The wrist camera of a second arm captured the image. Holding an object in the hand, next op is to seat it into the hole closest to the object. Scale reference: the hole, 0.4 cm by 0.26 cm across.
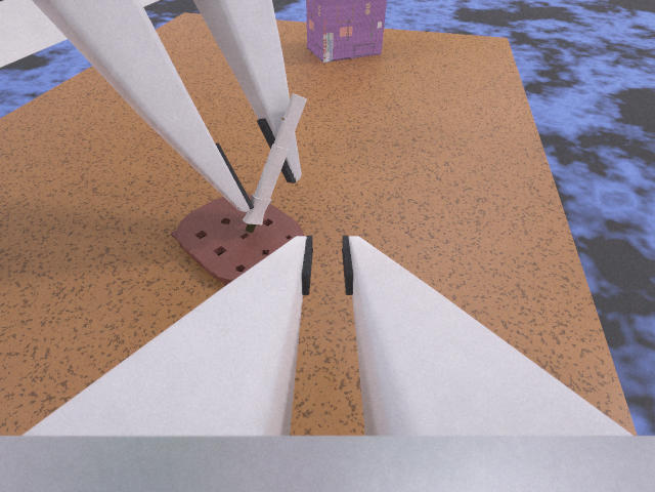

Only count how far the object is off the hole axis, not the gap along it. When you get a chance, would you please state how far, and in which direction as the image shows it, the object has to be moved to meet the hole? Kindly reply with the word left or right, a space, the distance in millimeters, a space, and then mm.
left 2.5 mm

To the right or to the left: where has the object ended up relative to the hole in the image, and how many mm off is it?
To the right, 2.5 mm

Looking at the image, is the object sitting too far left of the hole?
No

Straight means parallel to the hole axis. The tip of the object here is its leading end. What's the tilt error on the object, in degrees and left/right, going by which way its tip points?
27° left

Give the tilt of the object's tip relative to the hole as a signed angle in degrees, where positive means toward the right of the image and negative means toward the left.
-27°

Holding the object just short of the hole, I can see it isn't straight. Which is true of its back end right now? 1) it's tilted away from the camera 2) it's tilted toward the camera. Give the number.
1

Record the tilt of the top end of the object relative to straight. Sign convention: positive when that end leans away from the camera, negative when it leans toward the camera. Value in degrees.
16°
